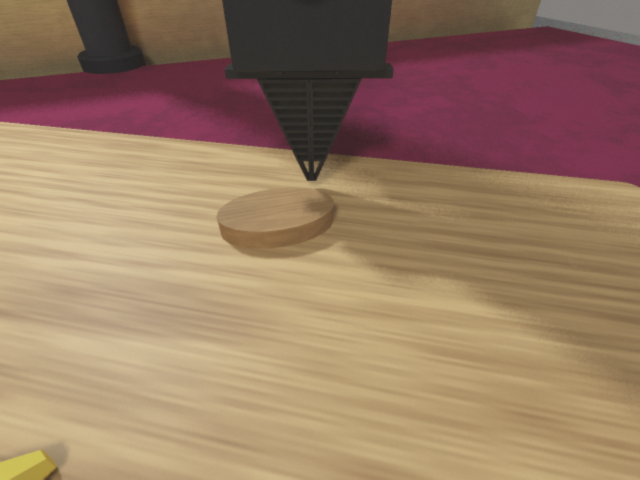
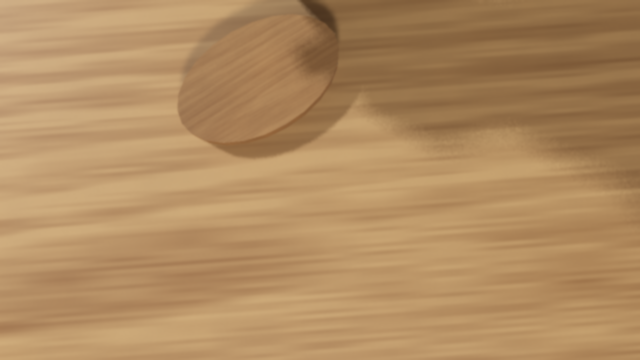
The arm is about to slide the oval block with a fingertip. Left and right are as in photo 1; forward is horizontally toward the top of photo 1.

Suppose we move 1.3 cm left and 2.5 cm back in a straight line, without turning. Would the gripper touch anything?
Yes.
